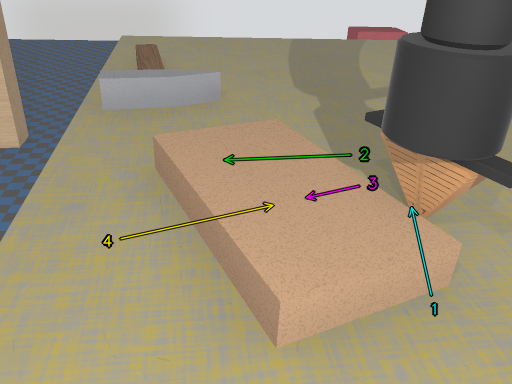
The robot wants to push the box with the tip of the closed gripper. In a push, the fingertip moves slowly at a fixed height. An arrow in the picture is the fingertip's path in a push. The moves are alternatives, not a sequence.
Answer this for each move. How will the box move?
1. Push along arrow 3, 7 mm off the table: It slides along with almost no turn.
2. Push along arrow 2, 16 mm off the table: It slides, and turns counterclockwise by about 35° (seen from above).
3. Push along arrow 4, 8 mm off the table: It slides along with almost no turn.
